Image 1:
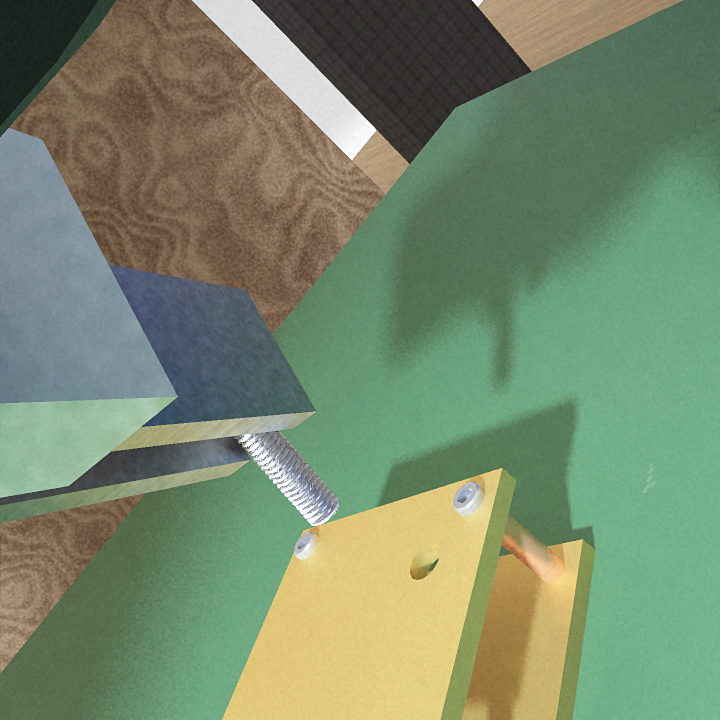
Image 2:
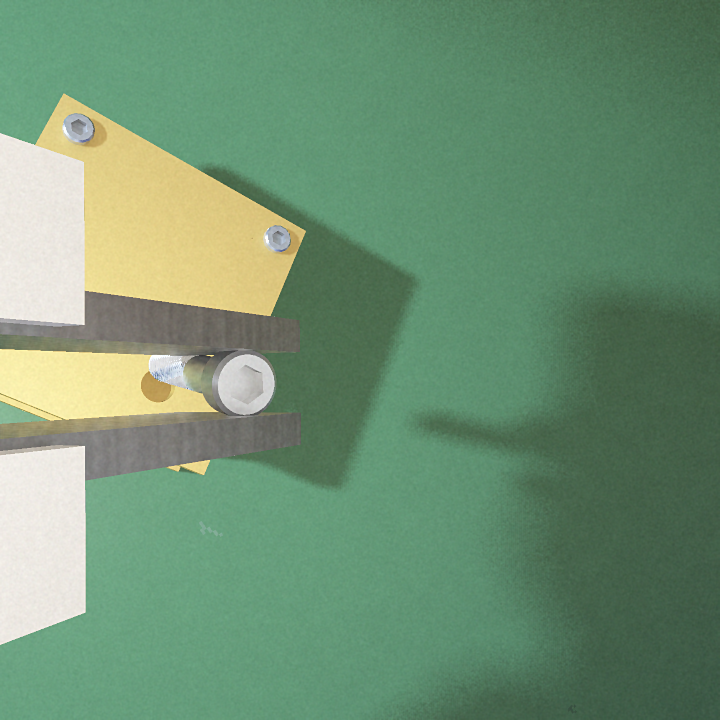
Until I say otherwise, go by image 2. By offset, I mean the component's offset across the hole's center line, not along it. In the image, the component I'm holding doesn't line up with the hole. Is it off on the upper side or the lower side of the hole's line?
upper
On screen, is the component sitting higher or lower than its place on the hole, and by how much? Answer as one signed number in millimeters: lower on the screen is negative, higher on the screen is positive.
+2.0 mm
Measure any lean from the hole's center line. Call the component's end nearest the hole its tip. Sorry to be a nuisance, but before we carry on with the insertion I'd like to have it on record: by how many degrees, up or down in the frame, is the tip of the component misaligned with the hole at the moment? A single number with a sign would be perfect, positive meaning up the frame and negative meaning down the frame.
+9°
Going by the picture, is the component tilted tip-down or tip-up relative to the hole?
tip-up
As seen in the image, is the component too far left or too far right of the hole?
Too far left
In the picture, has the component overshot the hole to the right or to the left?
It has overshot to the left.
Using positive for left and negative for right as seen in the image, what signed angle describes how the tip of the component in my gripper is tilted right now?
5°
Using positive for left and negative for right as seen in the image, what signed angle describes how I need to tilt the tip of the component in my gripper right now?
-5°
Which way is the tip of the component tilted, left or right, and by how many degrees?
Left, 5 degrees
